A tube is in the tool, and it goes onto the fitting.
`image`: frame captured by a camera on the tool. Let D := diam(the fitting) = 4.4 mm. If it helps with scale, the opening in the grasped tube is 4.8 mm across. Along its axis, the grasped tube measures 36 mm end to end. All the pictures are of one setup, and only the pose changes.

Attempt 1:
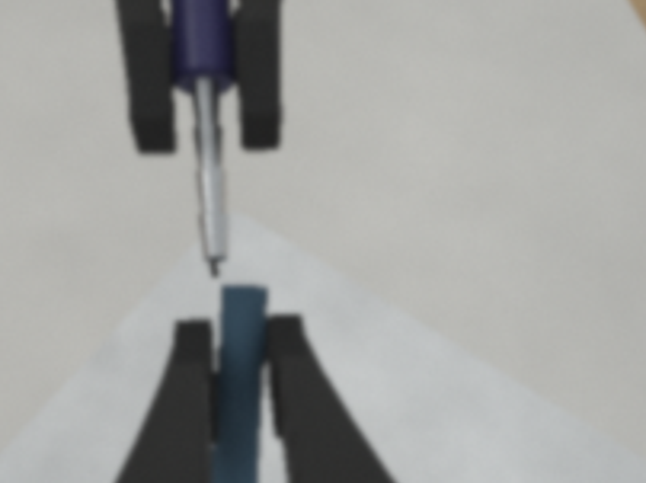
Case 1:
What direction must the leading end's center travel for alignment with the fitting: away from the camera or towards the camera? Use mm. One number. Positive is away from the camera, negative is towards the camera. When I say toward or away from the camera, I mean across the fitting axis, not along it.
-10.1

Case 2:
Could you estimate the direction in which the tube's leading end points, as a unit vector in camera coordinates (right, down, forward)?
[0.06, -0.99, -0.09]

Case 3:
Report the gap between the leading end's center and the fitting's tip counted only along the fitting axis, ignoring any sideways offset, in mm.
1.2

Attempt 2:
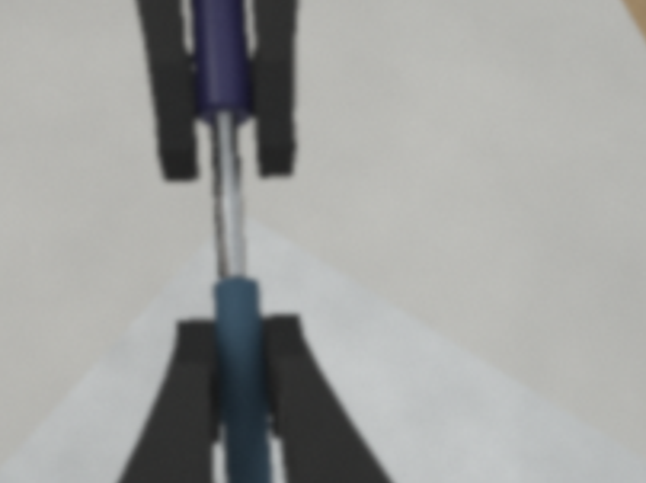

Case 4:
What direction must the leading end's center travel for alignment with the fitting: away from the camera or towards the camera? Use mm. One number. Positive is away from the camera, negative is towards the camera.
0.0

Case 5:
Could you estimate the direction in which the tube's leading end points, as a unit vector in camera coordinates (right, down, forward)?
[-0.09, -0.98, 0.18]

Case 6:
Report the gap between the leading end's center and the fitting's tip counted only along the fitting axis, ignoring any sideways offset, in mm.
0.7

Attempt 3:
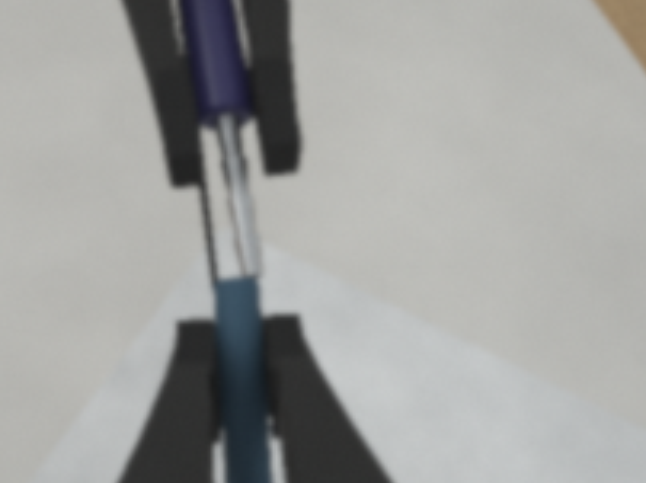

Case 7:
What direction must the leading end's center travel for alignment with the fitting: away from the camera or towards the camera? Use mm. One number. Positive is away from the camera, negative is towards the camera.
0.2

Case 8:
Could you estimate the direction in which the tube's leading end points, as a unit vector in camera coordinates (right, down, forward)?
[-0.08, -0.98, 0.19]

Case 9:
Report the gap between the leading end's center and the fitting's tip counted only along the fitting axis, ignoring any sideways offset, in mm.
0.5
